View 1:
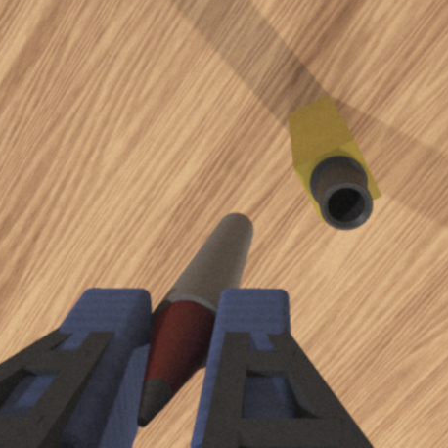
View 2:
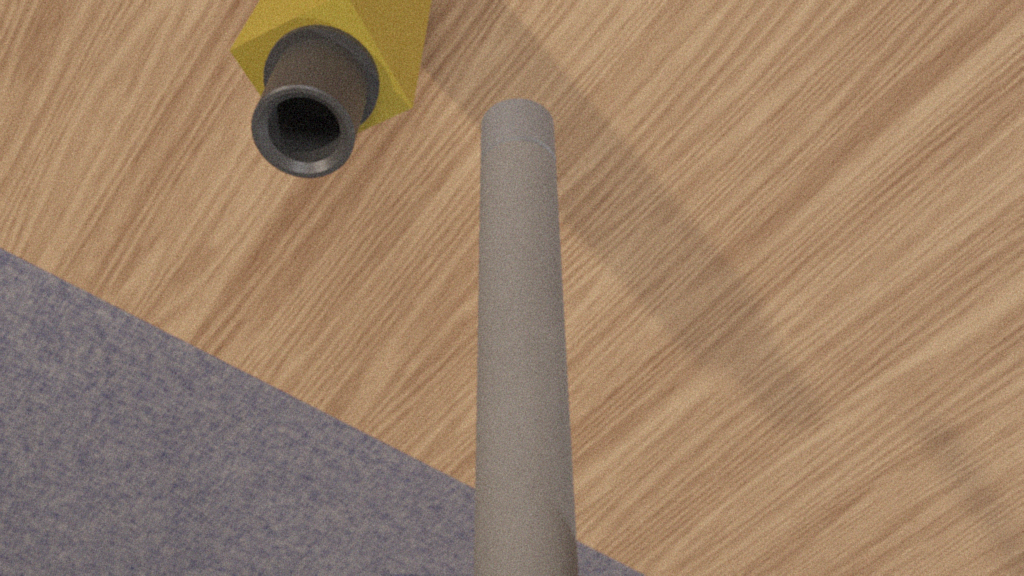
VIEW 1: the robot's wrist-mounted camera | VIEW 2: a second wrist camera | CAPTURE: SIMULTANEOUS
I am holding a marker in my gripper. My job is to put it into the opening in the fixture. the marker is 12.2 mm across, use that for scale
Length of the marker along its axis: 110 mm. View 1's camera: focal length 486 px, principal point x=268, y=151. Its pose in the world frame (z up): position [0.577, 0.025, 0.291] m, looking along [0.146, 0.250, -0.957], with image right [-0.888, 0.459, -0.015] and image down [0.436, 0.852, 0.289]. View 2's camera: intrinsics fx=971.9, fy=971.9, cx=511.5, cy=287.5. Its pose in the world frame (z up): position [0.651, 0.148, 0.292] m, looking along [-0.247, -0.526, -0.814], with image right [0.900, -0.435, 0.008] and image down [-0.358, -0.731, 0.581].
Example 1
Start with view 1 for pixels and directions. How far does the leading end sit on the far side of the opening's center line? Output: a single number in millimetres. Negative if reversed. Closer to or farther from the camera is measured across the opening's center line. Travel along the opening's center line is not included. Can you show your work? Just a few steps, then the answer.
View 1: leading end at x=235, y=230, opening at x=346, y=206
View 2: leading end at x=517, y=122, opening at x=302, y=134
Let g be the gap along the axis, d the offset away from view 1's camera, and s the offset to the right in view 1
s ≈ -37.7 mm
In view 1 it looks -4.0 mm out along the axis: 0.42 g + 0.88 d + 0.24 s = -4.0
In view 2 it looks -14.7 mm out along the axis: 0.48 g - 0.78 d + 0.41 s = -14.7
Solving: g = 6.1 mm, d = 2.8 mm
Answer: 2.8

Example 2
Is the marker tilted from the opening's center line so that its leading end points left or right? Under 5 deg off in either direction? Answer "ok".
ok

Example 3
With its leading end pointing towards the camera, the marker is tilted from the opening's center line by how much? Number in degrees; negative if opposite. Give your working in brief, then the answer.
Leading end at x=235, y=230
50 mm back along its center line: x=216, y=270
If it were straight, that would be at x=219, y=325
The difference has a component of 50.3 px towards the camera
At about 3.78 px/mm, that's 50.3 / 3.78 = 13.3 mm
Its rear end leans asin(13.3 / 50) = 15° that way, so its leading end points away from the camera
Answer: -15
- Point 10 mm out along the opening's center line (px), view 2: x=292, y=161
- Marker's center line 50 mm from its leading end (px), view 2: x=522, y=371
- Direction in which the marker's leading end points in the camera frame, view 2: [-0.01, -0.78, 0.63]
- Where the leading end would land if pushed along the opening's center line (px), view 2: x=516, y=106
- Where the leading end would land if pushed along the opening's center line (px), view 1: x=237, y=222

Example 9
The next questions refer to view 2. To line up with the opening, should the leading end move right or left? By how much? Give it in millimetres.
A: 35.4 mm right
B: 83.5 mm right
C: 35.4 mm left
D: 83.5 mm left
C

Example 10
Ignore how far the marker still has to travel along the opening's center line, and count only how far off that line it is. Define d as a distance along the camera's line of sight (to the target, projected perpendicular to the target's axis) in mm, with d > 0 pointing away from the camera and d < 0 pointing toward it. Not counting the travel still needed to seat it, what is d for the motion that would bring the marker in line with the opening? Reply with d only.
13.1

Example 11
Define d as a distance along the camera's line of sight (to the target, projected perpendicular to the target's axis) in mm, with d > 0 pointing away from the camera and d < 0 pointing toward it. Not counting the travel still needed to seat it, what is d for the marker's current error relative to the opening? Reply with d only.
-13.1
